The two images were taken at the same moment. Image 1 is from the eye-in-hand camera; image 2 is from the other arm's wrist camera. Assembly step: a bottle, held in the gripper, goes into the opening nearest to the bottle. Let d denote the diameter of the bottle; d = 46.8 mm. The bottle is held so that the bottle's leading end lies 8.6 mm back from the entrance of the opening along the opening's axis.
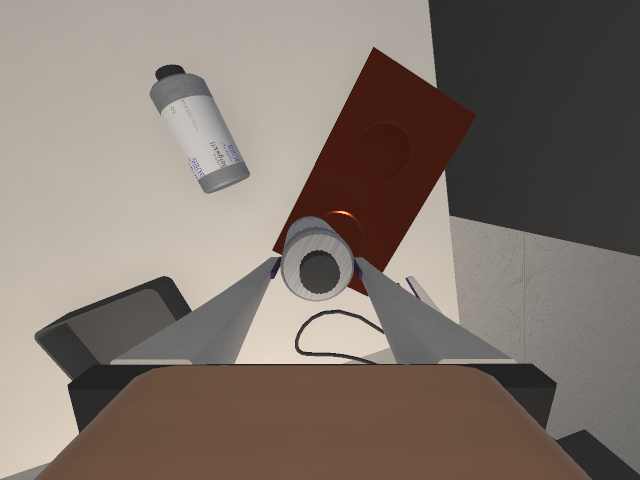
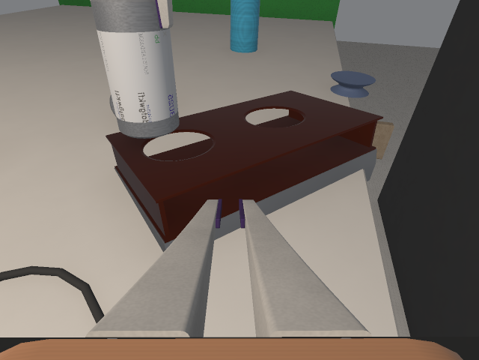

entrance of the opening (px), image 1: (336, 238)
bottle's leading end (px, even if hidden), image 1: (309, 239)
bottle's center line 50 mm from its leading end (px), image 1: (313, 252)
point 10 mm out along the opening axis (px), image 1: (338, 240)
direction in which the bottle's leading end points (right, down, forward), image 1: [-0.10, -0.21, 0.97]
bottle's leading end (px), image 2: (150, 127)
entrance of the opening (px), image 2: (178, 143)
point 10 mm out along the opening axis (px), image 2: (176, 131)
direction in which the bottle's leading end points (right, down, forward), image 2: [-0.01, 0.84, 0.54]
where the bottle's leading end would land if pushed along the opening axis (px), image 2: (152, 137)
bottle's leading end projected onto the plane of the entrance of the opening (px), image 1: (309, 237)
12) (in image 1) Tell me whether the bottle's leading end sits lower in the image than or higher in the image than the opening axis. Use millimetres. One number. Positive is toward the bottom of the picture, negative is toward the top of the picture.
-1
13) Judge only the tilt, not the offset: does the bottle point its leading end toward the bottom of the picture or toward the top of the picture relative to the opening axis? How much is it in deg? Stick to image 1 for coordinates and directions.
0°
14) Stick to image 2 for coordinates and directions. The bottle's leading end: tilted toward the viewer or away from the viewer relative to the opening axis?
away
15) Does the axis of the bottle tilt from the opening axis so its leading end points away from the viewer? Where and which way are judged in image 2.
yes
